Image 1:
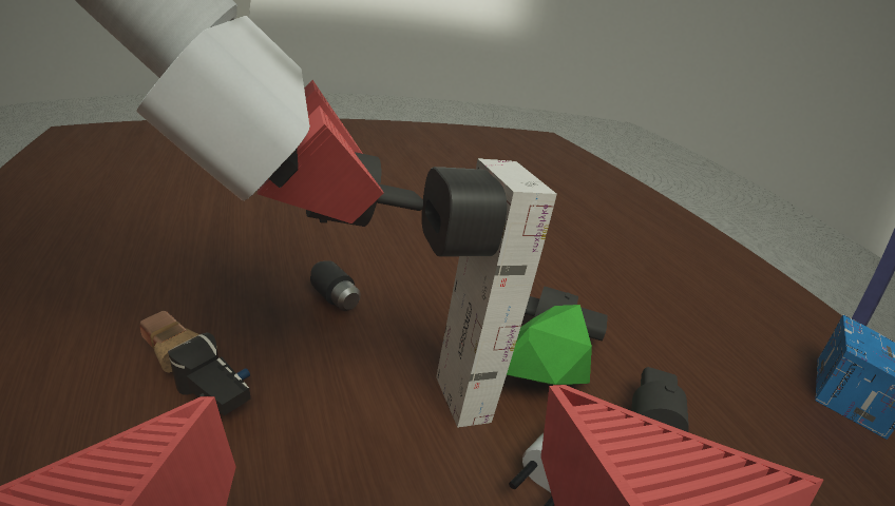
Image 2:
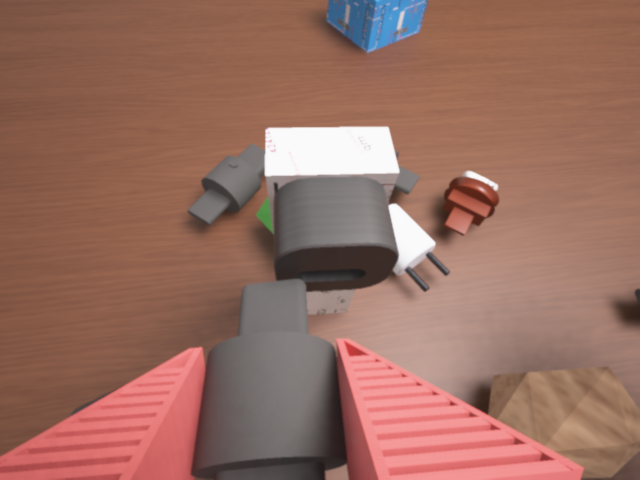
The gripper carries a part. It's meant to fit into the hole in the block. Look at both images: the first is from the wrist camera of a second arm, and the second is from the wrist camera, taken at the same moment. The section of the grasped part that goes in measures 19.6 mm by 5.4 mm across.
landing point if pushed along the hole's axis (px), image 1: (421, 200)
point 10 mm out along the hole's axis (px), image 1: (409, 215)

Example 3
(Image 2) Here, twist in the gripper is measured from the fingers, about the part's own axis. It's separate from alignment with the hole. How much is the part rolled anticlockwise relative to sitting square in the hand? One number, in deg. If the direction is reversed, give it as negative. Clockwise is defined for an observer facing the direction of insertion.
8
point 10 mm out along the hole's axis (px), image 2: (333, 306)

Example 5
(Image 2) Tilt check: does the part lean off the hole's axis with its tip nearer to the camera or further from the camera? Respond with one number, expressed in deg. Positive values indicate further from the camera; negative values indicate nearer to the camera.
10

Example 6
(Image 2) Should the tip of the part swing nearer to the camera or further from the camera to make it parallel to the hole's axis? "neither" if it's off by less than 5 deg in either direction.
nearer
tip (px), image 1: (416, 200)
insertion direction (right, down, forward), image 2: [-0.07, -0.86, 0.50]
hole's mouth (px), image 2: (330, 275)

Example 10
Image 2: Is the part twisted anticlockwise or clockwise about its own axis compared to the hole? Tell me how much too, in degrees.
anticlockwise, 8 deg

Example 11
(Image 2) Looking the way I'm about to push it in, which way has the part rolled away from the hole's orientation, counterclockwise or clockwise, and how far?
Counterclockwise, 8°.
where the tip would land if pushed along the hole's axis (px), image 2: (273, 279)
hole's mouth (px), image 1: (432, 215)
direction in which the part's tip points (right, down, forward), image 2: [-0.07, -0.76, 0.64]
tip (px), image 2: (273, 286)
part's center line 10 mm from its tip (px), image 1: (395, 196)
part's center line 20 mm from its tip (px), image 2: (272, 349)
